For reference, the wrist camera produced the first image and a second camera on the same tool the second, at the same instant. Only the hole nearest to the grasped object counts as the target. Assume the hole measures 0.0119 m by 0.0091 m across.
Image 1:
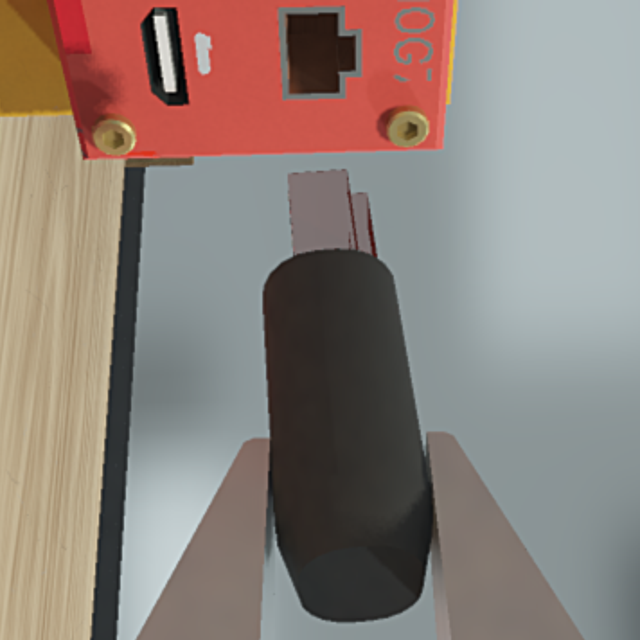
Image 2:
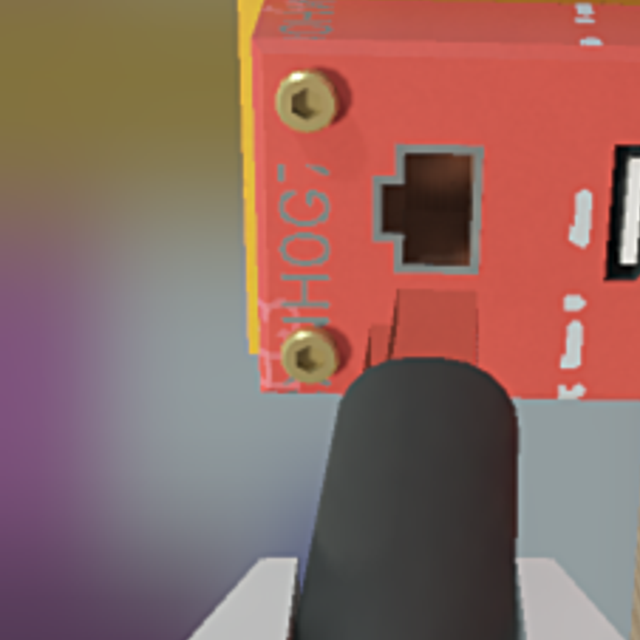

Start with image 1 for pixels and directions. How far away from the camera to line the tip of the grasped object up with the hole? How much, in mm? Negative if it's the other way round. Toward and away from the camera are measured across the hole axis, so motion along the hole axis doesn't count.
0.0
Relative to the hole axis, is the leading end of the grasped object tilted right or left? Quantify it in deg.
3° left
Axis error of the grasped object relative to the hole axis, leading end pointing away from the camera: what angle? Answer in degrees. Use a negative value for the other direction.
1
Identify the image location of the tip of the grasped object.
(319, 212)
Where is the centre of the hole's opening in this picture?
(312, 54)
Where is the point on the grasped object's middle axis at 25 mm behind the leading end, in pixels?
(336, 369)
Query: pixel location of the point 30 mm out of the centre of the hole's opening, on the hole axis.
(318, 200)
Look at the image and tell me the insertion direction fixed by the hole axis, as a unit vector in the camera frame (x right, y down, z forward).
[-0.04, -0.77, 0.63]
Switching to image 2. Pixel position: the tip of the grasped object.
(437, 351)
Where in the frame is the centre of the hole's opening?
(437, 210)
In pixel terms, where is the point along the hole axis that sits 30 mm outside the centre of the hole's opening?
(437, 339)
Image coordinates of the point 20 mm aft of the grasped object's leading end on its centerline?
(423, 474)
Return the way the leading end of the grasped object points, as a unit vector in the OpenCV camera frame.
[0.06, -0.51, 0.86]
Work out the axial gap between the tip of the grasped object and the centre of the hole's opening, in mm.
32.2
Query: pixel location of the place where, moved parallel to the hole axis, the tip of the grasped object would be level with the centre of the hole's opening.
(437, 210)
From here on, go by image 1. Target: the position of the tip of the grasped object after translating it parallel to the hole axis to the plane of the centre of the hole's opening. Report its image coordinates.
(312, 54)
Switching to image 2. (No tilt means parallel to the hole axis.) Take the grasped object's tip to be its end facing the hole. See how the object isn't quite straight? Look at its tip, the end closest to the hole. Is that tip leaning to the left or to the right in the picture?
Right
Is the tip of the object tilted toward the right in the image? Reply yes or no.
yes
